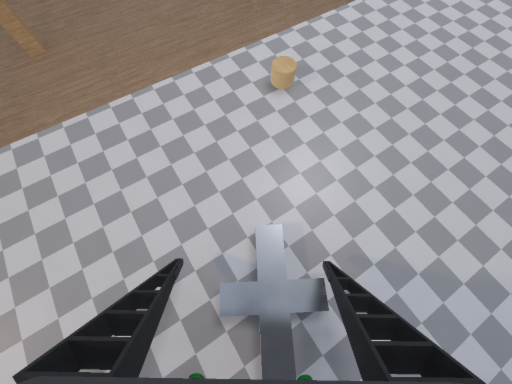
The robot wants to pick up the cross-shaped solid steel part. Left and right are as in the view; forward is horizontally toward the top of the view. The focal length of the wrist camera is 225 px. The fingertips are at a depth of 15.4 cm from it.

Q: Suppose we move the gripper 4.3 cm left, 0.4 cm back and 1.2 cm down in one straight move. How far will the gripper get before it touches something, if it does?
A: About 2.6 cm
